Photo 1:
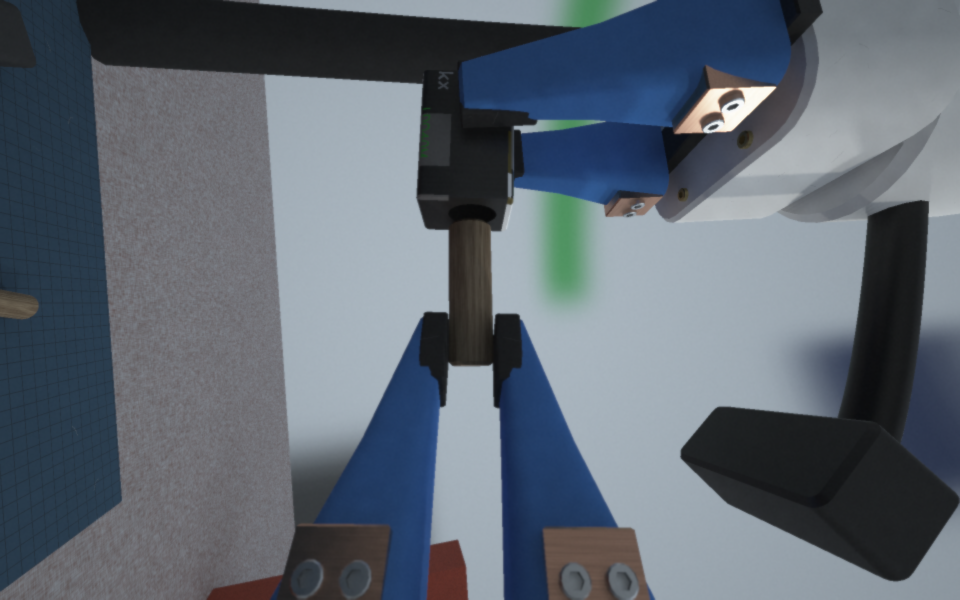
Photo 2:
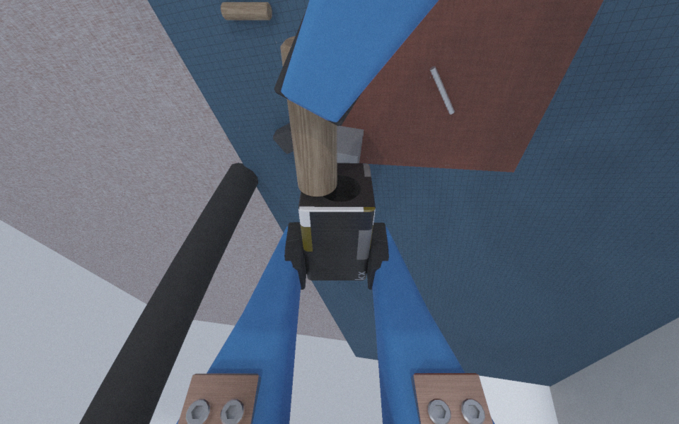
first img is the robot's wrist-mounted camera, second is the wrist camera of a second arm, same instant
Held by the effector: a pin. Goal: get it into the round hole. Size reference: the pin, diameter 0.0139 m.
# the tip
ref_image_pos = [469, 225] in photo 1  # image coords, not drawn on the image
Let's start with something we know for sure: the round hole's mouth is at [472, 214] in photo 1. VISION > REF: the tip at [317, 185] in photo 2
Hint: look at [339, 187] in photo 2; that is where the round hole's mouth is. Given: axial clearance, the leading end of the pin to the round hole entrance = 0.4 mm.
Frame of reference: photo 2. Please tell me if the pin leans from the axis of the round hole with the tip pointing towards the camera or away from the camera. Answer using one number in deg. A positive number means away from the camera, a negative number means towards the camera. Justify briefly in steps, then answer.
If it were straight, the pin would be seen about 52° from end-on
It's seen about 50° from end-on
Its rear end leans 52 - 50 = 2° towards the camera, so its tip points away from the camera
Final answer: 2

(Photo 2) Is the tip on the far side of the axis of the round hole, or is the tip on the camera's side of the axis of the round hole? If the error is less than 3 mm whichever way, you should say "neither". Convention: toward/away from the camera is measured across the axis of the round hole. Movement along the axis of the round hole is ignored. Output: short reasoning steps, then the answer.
Photo 2: tip at [317, 185], round hole at [339, 187]
Photo 1: tip at [469, 225], round hole at [472, 214]
Let g be the gap along the axis, d the offset away from photo 2's camera, and s the offset to the right in photo 2
s ≈ -7.8 mm
In photo 2 it looks 0.7 mm out along the axis: 0.78 g + 0.63 d + 0.03 s = 0.7
In photo 1 it looks -0.8 mm across the axis (right is positive): -1.0 d - 0.04 s = -0.8
Solving: g = 0.3 mm, d = 1.1 mm
Final answer: neither
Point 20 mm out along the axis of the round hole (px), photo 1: [470, 276]
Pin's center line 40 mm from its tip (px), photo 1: [471, 346]
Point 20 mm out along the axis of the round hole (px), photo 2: [340, 137]
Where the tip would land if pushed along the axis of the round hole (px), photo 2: [317, 186]
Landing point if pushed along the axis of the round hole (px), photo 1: [469, 224]

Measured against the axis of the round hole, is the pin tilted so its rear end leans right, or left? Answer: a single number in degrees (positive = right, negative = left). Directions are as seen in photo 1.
2

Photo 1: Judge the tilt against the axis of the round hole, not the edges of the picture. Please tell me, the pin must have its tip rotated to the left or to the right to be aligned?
To the right.
